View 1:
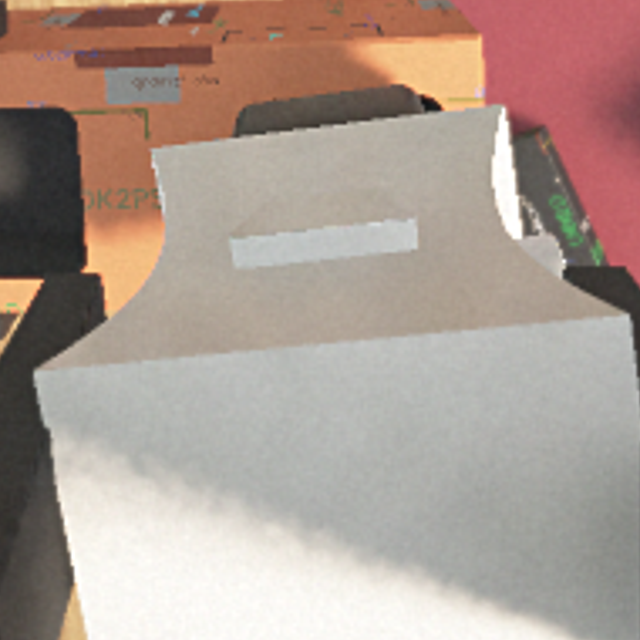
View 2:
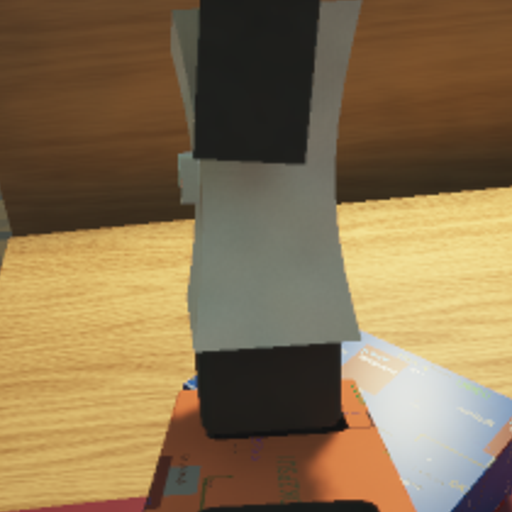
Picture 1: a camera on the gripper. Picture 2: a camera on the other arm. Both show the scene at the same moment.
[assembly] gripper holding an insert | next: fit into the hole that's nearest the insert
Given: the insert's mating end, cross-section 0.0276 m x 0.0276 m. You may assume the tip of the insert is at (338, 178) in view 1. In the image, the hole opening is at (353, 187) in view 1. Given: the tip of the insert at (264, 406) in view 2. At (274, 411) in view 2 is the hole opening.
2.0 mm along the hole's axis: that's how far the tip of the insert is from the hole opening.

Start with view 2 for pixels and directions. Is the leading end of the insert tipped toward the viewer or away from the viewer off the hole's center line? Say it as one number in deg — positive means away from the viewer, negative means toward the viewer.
1
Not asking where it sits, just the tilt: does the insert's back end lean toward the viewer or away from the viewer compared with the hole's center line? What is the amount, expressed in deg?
Toward, 1°
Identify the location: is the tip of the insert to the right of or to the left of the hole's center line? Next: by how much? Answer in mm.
Left, 2.0 mm
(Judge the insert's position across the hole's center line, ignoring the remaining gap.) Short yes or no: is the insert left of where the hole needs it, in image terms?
Yes
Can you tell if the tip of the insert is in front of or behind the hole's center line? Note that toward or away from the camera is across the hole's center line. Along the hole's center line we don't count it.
In front
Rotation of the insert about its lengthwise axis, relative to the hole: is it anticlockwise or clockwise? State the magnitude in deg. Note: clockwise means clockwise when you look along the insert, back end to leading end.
Anticlockwise, 6°
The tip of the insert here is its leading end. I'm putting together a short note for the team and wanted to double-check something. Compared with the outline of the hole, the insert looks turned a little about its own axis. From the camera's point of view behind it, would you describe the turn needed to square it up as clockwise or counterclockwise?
Clockwise
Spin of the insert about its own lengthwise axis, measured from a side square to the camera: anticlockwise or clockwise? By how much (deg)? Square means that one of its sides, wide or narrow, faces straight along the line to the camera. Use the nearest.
Anticlockwise, 7°
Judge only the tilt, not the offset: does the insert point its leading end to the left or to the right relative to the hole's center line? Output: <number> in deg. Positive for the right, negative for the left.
-2
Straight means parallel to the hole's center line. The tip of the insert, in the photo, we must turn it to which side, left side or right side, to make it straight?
right
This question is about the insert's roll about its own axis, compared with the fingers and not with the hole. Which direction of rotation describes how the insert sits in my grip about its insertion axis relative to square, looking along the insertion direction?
Counterclockwise
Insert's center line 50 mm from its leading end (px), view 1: (342, 354)
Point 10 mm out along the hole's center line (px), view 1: (356, 210)
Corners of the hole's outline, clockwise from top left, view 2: (212, 395), (334, 386), (350, 431), (205, 440)
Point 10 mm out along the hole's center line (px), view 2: (271, 366)
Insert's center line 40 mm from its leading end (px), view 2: (257, 214)
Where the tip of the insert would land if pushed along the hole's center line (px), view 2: (265, 416)
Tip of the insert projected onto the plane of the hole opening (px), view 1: (337, 174)
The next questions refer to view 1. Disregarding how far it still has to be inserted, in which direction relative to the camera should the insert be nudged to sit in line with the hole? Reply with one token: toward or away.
away
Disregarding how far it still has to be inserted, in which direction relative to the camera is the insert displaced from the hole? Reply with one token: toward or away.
toward
